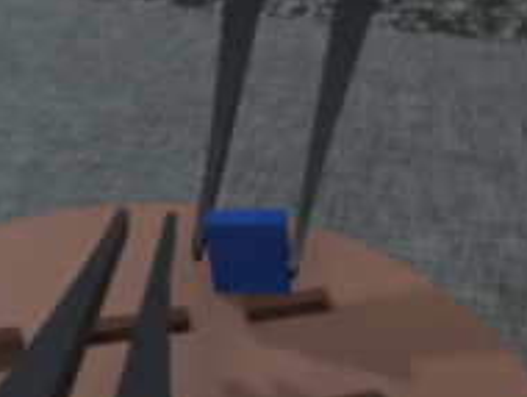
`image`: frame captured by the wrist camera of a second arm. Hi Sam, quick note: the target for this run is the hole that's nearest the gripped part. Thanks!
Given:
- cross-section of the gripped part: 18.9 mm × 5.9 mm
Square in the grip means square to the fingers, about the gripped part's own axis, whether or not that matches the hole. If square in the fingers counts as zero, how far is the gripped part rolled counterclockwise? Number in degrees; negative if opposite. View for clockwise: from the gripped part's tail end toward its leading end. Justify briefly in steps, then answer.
Across its leading end, its midline runs from (216, 285) to (292, 287)
Square in the fingers, that would run from (216, 284) to (292, 287)
So it's rolled about 0°
=> 0
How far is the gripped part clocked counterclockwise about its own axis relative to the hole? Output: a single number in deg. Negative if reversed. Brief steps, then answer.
Across its leading end, its midline runs from (216, 285) to (292, 287)
Matched to the hole, that would run from (217, 295) to (290, 276)
So it's rolled about 26° clockwise
=> -26
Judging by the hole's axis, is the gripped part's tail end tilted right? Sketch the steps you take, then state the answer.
Leading end at (253, 286)
20 mm back along its center line: (245, 219)
If it were straight, that would be at (258, 216)
The difference has a component of 12.8 px left
At about 4.3 px/mm, that's 12.8 / 4.3 = 3.0 mm
Its tail end leans asin(3.0 / 20) = 9° that way, so its leading end points right
=> No
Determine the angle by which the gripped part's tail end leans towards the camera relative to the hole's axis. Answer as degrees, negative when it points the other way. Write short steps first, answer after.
If it were straight, the gripped part would be seen about 53° from end-on
It's seen about 51° from end-on
Its tail end leans 53 - 51 = 2° closer to the camera, so its leading end points farther from the camera
=> 2
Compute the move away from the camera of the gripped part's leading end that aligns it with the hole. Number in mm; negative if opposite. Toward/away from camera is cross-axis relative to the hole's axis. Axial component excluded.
-4.0
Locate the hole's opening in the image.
(288, 304)
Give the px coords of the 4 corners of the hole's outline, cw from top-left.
(238, 298), (324, 287), (339, 310), (249, 323)
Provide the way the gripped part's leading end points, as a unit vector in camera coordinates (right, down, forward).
[0.14, 0.84, 0.53]
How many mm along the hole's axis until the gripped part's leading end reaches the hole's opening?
1.7 mm
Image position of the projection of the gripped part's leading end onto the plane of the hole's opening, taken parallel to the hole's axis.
(253, 291)
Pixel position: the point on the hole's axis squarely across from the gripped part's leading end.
(289, 299)
